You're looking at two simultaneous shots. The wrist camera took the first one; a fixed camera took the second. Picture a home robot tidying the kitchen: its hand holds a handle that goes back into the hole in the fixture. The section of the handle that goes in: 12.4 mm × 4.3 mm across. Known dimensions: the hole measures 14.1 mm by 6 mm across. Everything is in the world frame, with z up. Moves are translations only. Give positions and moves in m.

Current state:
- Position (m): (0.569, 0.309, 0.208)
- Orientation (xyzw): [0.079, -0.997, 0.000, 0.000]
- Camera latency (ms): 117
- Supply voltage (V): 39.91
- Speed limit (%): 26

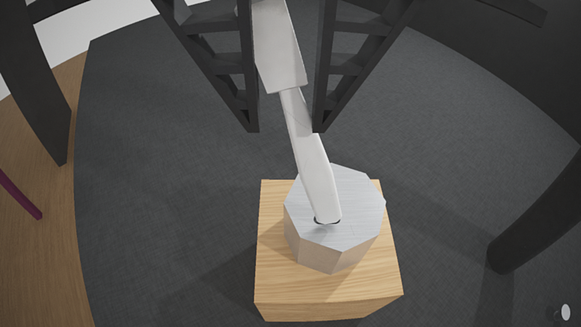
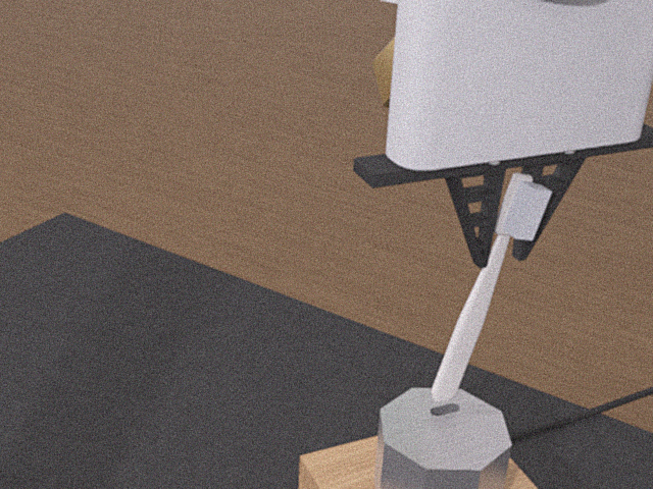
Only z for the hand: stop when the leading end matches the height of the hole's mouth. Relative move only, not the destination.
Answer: (0.000, 0.000, -0.003)
